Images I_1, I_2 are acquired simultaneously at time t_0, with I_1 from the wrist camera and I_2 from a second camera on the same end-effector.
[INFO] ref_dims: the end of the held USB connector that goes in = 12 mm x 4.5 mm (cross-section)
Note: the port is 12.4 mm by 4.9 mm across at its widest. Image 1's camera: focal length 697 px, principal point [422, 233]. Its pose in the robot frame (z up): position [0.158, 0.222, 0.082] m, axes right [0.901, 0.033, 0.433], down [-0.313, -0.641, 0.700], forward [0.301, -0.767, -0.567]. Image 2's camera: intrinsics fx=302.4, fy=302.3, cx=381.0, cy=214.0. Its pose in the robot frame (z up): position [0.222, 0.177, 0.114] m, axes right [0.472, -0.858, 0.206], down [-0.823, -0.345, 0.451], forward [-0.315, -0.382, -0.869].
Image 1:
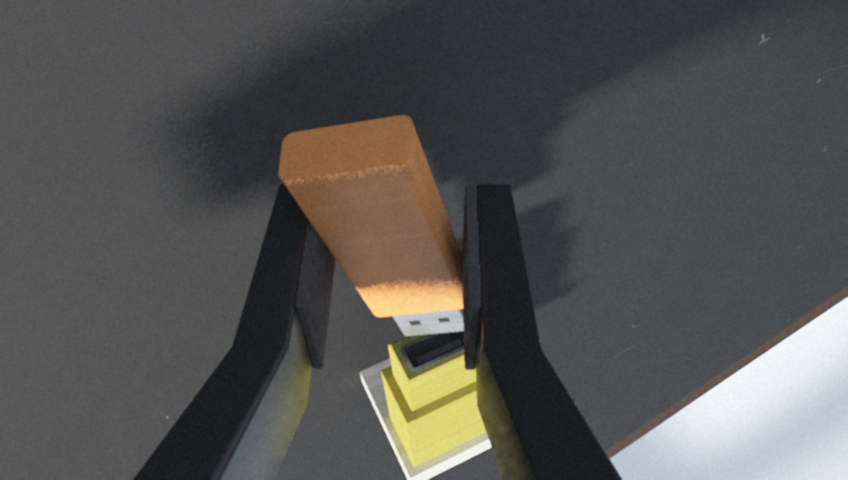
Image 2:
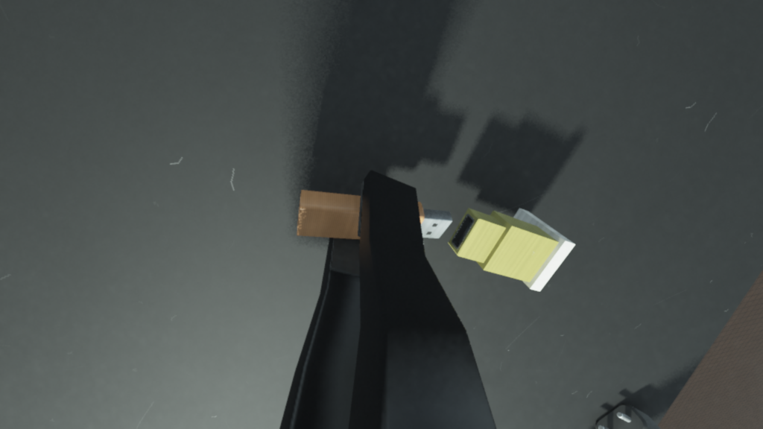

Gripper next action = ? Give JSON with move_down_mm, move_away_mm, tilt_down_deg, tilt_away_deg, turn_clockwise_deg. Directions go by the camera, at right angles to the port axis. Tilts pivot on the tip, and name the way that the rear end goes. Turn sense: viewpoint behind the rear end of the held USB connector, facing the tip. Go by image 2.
{"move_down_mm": 0.2, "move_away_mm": 0.0, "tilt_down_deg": -12, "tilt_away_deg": -4, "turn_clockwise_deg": -27}
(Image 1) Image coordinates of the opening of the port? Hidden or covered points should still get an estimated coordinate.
[436, 345]
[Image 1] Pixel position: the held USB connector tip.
[436, 322]
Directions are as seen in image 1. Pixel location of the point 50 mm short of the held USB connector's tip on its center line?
[352, 162]
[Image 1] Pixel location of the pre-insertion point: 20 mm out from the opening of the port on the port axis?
[433, 289]
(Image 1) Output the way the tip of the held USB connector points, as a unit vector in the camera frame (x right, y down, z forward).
[0.23, 0.51, 0.83]
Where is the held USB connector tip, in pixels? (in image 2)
[444, 225]
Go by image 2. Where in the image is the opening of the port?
[462, 231]
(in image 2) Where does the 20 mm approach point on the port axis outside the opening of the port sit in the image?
[418, 217]
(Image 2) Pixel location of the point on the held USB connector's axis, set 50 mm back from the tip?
[308, 214]
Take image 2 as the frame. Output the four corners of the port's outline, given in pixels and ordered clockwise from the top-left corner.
[467, 215], [473, 220], [457, 247], [452, 241]
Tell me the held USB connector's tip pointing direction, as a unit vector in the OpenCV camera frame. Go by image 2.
[0.96, 0.08, 0.28]
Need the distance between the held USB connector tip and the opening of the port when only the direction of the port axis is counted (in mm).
8.6 mm
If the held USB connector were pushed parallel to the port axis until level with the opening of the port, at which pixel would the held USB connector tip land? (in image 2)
[462, 231]
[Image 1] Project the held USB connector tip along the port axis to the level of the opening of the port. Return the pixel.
[437, 345]
